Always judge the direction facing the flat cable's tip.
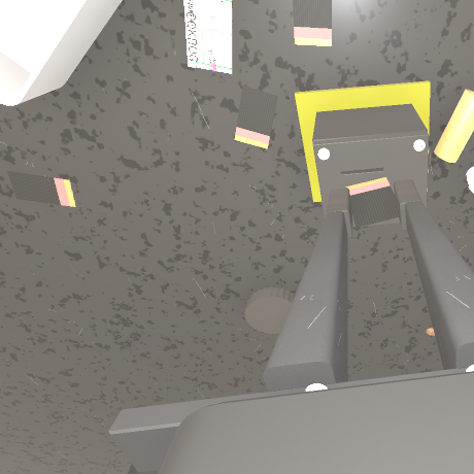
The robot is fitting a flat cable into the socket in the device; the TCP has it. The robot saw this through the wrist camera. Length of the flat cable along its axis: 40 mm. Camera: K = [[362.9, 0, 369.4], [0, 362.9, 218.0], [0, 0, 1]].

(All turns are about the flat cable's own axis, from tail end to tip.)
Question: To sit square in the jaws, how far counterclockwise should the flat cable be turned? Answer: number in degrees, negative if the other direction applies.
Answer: +3
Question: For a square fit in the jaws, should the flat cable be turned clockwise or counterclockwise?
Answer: counterclockwise
